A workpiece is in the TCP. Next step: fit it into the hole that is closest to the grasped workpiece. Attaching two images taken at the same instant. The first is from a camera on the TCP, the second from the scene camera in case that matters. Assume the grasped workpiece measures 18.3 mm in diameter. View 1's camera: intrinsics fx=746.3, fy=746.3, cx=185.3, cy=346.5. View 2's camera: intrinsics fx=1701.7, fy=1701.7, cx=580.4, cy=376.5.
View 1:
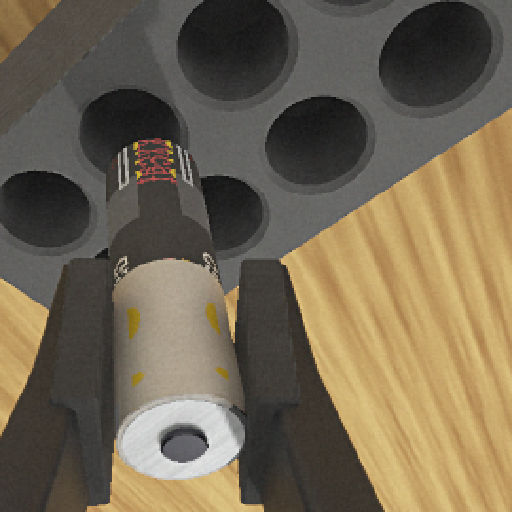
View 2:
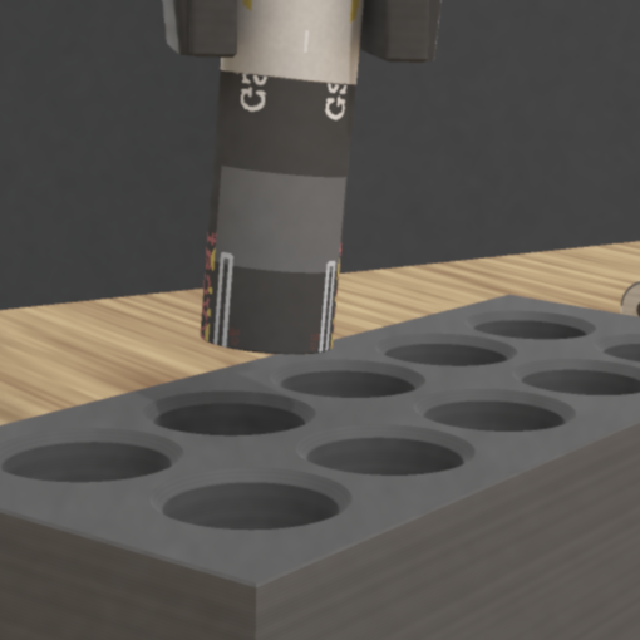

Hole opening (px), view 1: (129, 140)
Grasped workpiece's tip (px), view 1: (152, 180)
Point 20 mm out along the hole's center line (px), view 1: (127, 199)
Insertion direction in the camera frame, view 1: [-0.02, -0.73, 0.68]
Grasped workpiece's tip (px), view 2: (266, 343)
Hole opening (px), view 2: (230, 412)
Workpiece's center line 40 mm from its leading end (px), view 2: (290, 54)
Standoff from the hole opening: 10.5 mm
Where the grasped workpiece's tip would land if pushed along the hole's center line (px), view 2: (265, 416)
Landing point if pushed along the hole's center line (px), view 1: (153, 150)
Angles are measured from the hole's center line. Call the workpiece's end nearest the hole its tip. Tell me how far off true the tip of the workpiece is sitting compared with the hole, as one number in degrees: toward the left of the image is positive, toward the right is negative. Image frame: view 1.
4°
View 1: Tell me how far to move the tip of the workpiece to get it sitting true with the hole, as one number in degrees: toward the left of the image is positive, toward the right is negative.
-4°
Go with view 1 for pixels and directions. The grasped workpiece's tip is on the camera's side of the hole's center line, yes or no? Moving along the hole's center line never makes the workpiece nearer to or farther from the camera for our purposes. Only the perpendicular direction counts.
No
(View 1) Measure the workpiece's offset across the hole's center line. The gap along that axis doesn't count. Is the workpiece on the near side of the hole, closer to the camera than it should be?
No
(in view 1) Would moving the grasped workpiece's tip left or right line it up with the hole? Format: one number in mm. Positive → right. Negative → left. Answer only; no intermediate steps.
-4.8
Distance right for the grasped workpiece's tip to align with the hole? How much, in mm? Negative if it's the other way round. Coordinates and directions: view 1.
-4.8
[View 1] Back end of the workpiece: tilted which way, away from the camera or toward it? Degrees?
Toward the camera, 3°
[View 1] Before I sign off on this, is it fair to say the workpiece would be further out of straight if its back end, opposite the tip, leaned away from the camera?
No
